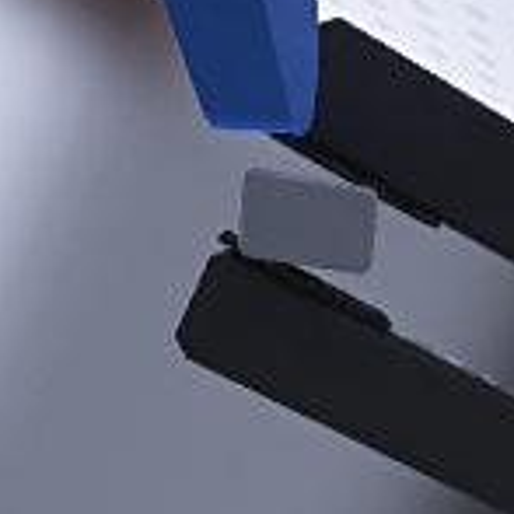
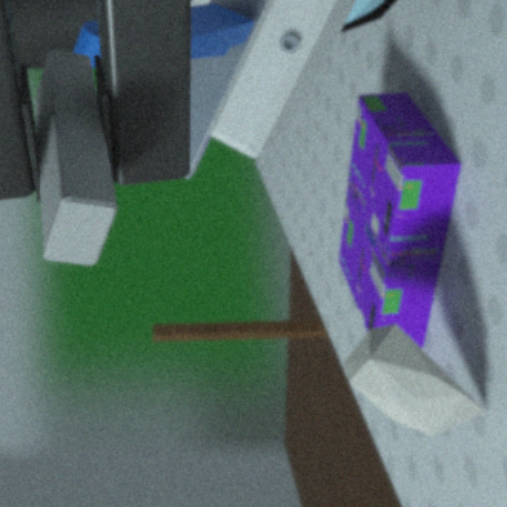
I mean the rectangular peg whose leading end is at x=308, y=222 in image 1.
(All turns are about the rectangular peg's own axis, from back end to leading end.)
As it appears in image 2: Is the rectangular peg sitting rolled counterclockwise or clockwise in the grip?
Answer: clockwise

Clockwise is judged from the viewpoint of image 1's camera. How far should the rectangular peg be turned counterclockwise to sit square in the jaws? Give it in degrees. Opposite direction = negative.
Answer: -19.3

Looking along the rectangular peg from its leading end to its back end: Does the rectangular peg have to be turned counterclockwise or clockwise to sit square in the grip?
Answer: clockwise
